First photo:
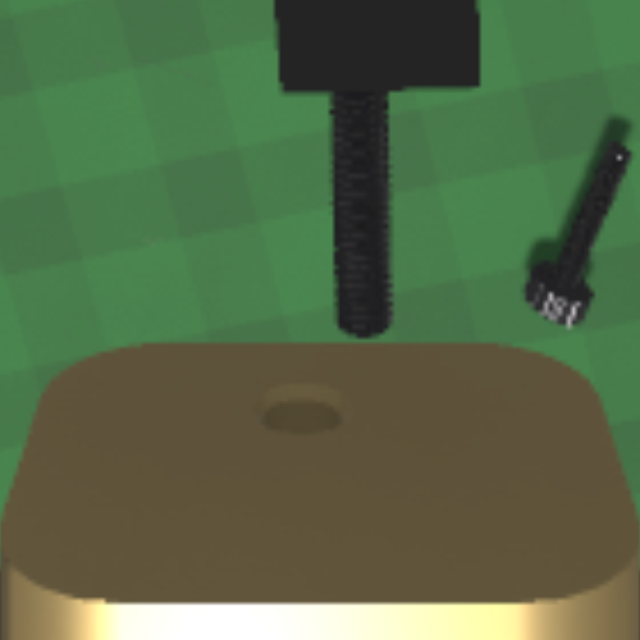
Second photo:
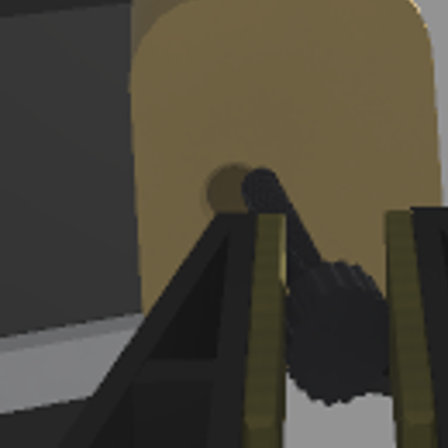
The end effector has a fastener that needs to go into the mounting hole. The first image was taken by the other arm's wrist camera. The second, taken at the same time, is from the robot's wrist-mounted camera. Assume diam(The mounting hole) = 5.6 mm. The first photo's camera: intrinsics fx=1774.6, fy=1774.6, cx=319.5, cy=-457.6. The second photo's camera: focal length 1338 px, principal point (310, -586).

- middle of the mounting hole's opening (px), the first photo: (301, 408)
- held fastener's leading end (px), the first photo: (364, 321)
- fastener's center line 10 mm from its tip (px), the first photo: (361, 188)
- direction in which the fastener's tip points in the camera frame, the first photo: [0.02, 0.98, 0.18]
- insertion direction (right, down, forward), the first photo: [0.00, 1.00, 0.00]
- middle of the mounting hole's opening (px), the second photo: (233, 196)
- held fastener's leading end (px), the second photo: (259, 186)
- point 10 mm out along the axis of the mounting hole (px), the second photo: (240, 248)
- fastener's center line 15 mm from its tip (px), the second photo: (302, 268)
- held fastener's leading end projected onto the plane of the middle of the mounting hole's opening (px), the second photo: (253, 152)
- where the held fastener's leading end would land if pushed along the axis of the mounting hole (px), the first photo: (364, 425)
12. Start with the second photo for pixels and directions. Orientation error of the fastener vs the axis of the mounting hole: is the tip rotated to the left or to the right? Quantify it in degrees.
10° left
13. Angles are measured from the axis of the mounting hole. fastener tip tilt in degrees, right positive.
-10
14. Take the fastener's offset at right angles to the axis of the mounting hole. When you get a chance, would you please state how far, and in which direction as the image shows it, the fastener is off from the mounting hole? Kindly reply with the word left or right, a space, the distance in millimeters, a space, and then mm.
right 2.8 mm
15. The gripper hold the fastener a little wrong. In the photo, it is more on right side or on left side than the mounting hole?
Right side
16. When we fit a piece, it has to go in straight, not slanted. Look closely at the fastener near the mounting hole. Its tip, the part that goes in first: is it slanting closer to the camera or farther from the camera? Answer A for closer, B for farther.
A
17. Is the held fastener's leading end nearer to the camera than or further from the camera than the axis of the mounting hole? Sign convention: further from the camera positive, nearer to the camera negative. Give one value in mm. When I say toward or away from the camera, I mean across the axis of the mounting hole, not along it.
-4.0
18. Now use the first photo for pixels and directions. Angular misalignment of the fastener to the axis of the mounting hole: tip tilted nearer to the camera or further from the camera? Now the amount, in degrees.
10° further
